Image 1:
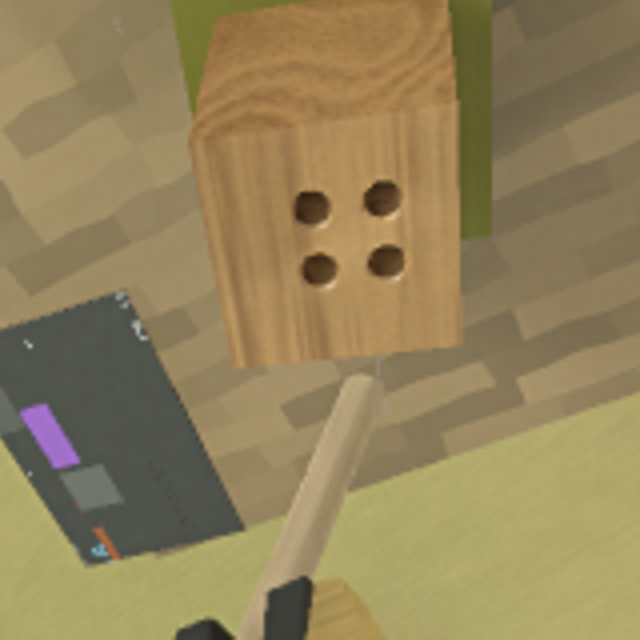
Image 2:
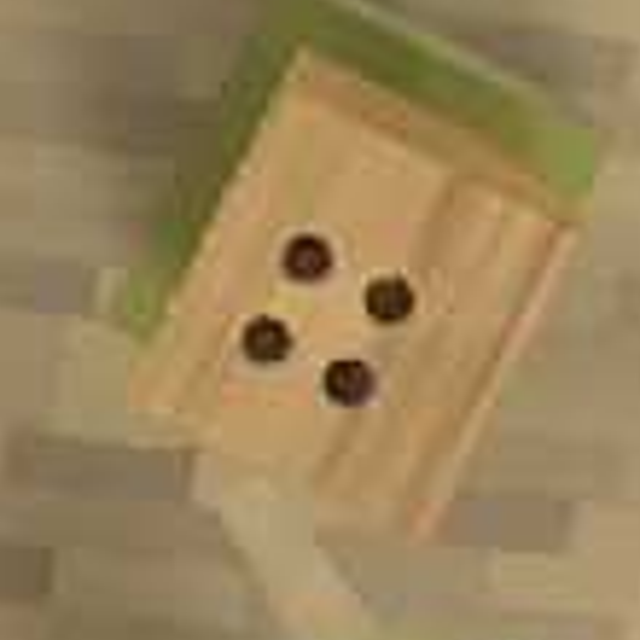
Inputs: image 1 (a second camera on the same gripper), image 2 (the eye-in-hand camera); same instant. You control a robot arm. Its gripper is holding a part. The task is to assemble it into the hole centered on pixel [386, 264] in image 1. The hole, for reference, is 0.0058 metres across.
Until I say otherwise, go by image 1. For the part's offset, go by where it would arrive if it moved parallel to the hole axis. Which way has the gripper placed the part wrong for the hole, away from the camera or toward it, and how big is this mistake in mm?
Toward the camera, 10.9 mm.

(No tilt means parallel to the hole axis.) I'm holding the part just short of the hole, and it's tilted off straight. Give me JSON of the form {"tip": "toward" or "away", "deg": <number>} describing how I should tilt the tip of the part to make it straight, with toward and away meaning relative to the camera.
{"tip": "away", "deg": 9}

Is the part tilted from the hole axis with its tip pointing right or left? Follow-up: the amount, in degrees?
16 deg right

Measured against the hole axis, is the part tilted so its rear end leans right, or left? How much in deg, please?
16 deg left
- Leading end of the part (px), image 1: (364, 390)
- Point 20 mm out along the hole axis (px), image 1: (387, 338)
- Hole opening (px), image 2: (306, 259)
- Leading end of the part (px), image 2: (252, 509)
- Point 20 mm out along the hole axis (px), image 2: (299, 305)
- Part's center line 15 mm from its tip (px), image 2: (300, 582)
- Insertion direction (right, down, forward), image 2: [0.00, -0.02, 1.00]
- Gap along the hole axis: 46.7 mm
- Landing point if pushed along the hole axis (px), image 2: (280, 353)
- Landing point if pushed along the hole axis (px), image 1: (367, 200)
